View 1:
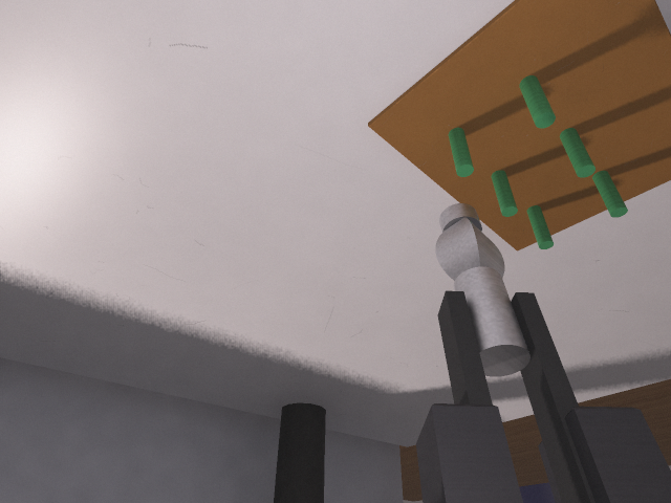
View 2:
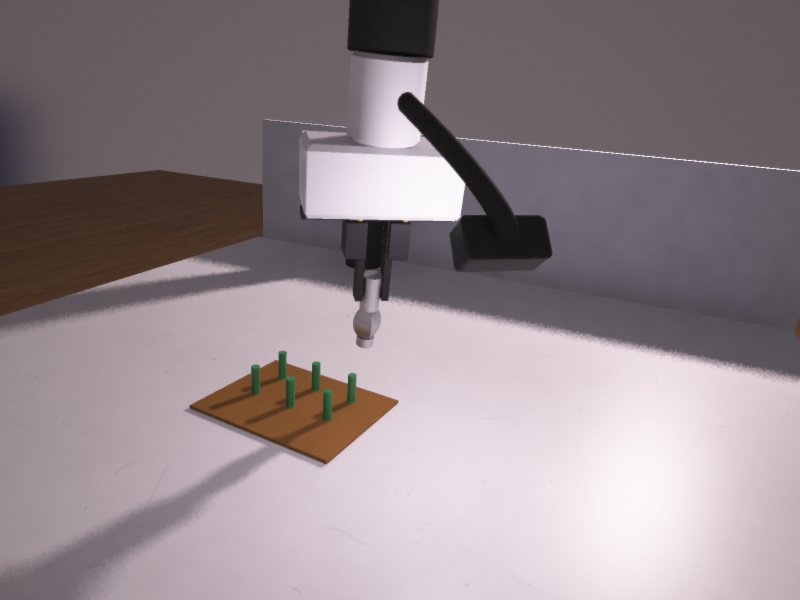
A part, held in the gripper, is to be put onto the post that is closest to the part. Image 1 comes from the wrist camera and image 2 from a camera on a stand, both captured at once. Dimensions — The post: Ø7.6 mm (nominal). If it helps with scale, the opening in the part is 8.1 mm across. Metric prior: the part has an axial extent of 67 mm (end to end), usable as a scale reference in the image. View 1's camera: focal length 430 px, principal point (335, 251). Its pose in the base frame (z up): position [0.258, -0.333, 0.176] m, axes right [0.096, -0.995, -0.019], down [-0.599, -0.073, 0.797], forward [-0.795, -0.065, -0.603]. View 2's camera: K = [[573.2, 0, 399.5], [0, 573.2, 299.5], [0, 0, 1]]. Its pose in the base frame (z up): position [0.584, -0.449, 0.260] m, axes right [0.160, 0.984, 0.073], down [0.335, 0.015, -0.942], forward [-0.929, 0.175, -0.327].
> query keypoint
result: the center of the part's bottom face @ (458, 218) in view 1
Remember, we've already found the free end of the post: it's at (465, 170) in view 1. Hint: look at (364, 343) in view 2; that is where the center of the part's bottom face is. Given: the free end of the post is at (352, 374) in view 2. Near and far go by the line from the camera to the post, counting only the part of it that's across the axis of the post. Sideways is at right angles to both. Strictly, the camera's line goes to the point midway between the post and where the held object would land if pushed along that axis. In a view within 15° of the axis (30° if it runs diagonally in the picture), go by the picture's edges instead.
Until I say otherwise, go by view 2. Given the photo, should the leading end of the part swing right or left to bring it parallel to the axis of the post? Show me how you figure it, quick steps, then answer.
Leading end at (364, 343)
50 mm back along its center line: (370, 293)
If it were straight, that would be at (367, 288)
The difference has a component of 3.1 px right
At about 1.21 px/mm, that's 3.1 / 1.21 = 2.6 mm
Its rear end leans asin(2.6 / 50) = 3° that way, so its leading end points left
So: right
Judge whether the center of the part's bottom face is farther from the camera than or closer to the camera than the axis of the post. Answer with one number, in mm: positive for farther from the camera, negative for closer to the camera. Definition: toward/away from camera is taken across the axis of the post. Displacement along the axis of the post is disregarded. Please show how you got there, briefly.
View 2: leading end at (364, 343), post at (352, 374)
View 1: leading end at (458, 218), post at (465, 170)
Let g be the gap along the axis, d the offset away from view 2's camera, and s the offset to the right in view 2
s ≈ 8.9 mm
In view 2 it looks 27.1 mm out along the axis: 0.89 g + 0.45 d = 27.1
In view 1 it looks -6.7 mm across the axis (right is positive): -0.57 d - 0.82 s = -6.7
Solving: g = 31.0 mm, d = -1.0 mm
So: -1.0
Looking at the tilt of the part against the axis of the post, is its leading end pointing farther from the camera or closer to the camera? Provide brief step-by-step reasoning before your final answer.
If it were straight, the part would be seen about 66° from end-on
It's seen about 56° from end-on
Its rear end leans 66 - 56 = 10° closer to the camera, so its leading end points farther from the camera
So: farther
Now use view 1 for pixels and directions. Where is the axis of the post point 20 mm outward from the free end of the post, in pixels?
(472, 203)
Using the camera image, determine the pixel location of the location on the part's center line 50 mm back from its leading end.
(487, 315)
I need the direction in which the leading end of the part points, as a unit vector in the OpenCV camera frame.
[0.03, -0.67, 0.74]
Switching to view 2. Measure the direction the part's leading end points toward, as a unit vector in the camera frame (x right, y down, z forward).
[-0.13, 0.86, 0.49]
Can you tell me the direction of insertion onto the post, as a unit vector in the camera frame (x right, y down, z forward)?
[-0.07, 0.94, 0.33]
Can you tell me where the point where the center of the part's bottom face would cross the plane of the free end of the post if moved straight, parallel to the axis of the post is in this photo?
(362, 375)
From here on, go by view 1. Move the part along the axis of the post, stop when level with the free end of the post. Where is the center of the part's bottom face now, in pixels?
(447, 165)
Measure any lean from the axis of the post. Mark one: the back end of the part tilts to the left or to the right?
right
